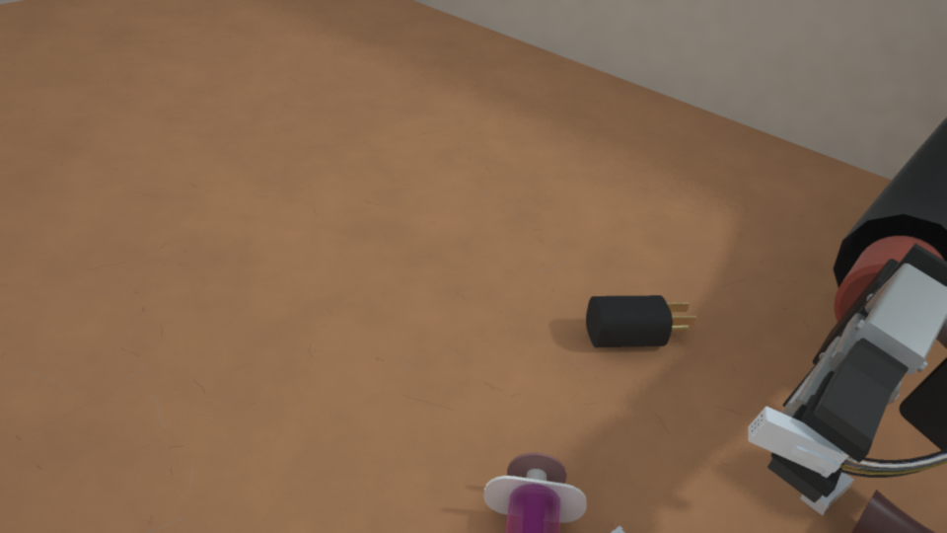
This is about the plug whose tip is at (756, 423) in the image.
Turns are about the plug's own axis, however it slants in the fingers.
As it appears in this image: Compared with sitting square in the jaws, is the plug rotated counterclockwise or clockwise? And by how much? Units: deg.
7.0° clockwise
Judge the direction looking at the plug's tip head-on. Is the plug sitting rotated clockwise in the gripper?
yes
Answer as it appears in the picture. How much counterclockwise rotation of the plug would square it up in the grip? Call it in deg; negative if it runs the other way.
7.0
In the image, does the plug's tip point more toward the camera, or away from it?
toward
